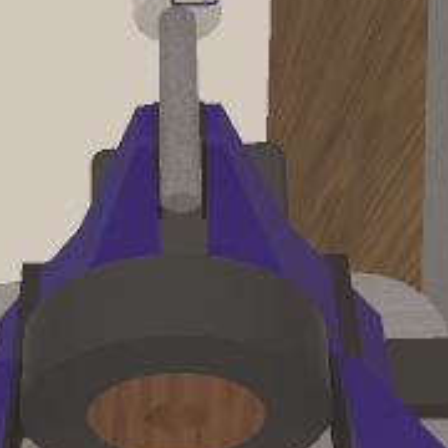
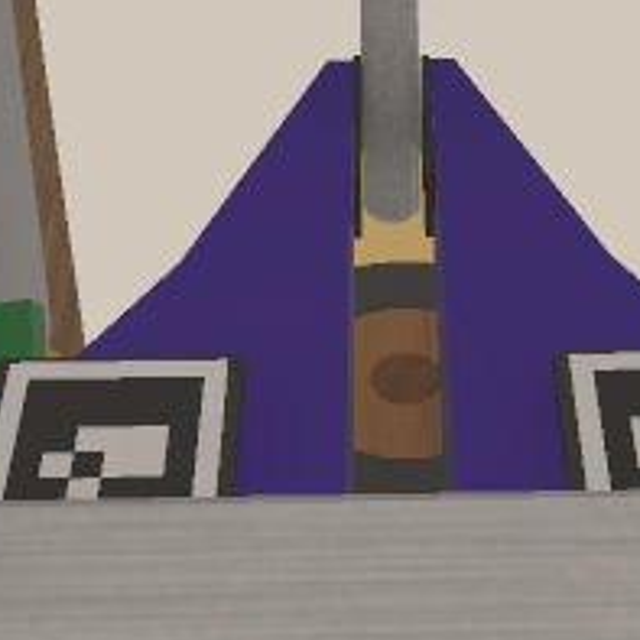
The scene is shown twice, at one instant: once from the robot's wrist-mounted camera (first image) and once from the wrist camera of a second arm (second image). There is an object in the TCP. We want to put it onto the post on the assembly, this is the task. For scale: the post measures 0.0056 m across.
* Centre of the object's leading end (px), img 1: [175, 336]
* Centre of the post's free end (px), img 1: [181, 202]
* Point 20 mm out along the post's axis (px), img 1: [183, 333]
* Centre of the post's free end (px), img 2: [392, 209]
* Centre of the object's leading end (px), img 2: [405, 378]
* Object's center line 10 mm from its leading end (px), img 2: [406, 450]
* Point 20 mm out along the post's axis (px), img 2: [394, 368]
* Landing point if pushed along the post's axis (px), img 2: [404, 227]
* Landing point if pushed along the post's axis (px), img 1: [173, 216]

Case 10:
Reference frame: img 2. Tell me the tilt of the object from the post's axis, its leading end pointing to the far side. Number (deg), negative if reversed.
-1.7

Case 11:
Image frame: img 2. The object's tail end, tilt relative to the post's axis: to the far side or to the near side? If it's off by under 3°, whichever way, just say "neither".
neither

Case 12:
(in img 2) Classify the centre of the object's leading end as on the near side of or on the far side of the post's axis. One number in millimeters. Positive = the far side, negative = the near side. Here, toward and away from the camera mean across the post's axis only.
-3.0

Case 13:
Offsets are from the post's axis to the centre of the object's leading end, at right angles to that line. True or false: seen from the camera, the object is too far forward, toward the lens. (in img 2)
True
